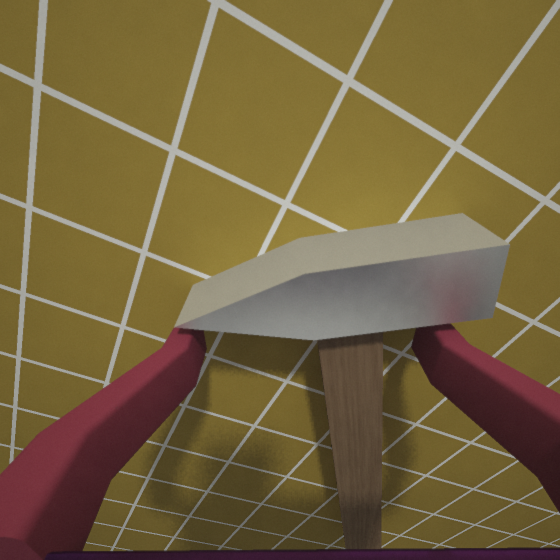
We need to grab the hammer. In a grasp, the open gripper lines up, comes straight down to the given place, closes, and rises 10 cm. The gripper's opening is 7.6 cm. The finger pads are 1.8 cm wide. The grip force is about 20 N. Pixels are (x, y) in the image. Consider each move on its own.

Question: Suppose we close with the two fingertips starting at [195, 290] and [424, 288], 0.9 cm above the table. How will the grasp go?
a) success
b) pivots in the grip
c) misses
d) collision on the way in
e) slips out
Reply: d

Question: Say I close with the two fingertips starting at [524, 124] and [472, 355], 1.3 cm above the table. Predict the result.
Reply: It's held firmly, and lifts cleanly.

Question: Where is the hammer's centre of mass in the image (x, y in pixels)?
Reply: [354, 313]

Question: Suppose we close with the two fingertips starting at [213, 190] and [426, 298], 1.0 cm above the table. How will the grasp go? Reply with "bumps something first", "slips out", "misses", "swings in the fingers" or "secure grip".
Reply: bumps something first

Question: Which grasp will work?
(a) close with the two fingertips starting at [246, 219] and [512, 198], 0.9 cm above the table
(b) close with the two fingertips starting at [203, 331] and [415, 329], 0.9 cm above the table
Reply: (b)

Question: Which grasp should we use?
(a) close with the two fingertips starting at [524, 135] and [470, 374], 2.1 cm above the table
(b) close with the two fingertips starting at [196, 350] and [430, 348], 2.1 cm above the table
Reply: (a)
